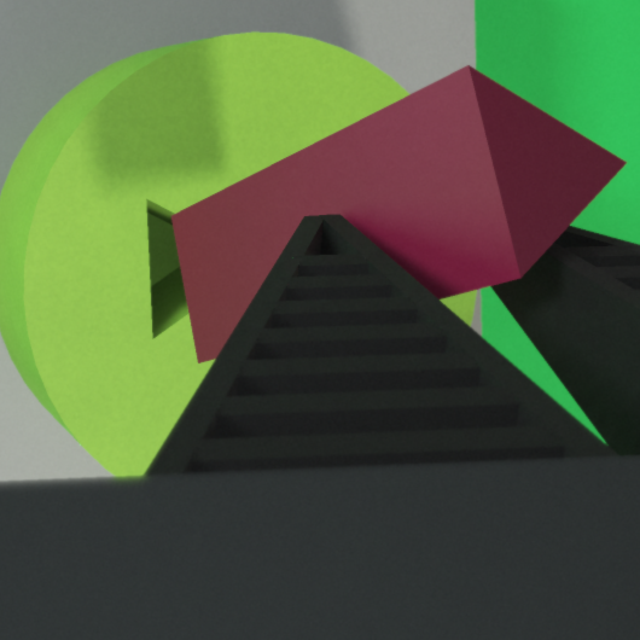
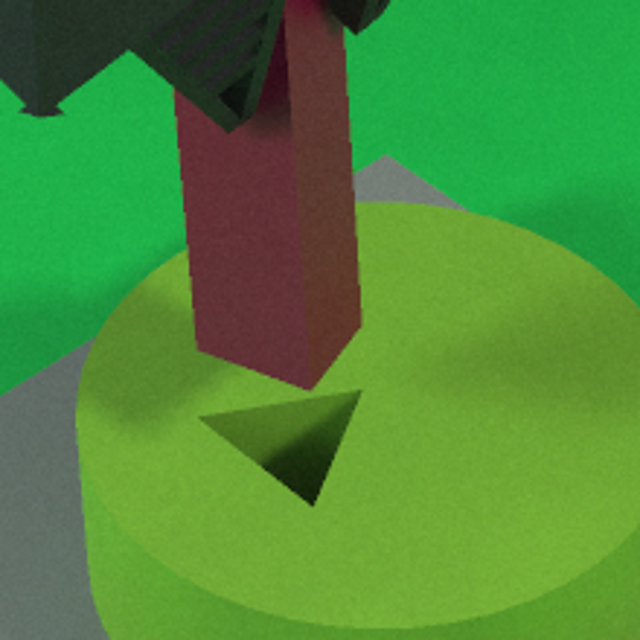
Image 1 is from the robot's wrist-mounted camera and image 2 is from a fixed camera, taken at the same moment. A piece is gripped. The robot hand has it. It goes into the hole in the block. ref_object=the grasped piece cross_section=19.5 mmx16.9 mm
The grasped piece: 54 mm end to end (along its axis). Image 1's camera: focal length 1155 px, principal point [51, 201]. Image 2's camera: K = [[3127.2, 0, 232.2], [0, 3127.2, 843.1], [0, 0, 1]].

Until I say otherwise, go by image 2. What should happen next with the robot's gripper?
Swing the piece's rear end 3° right and 21° toward the camera, pivoting on its tip. Move the piece 1.1 mm away from the camera. Then push it straight in.

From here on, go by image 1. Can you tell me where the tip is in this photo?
[221, 285]

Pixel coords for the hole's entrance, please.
[188, 266]

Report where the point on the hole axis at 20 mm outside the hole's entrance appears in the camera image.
[244, 285]

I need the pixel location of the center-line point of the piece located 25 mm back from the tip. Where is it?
[338, 241]

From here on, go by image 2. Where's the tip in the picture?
[289, 355]

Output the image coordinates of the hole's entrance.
[290, 437]

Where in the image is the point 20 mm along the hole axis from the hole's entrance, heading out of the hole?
[289, 310]

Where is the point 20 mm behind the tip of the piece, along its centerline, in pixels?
[277, 185]

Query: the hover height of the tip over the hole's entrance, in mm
14.1

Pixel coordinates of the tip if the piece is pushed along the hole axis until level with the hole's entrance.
[290, 443]

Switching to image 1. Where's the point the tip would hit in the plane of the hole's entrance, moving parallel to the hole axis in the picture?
[183, 271]

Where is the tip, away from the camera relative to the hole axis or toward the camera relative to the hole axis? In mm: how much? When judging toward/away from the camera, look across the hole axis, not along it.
0.4 mm toward

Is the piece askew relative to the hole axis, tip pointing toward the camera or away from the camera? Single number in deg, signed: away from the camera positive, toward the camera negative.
-4

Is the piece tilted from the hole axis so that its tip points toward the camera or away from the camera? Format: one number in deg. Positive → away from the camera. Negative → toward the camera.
-4
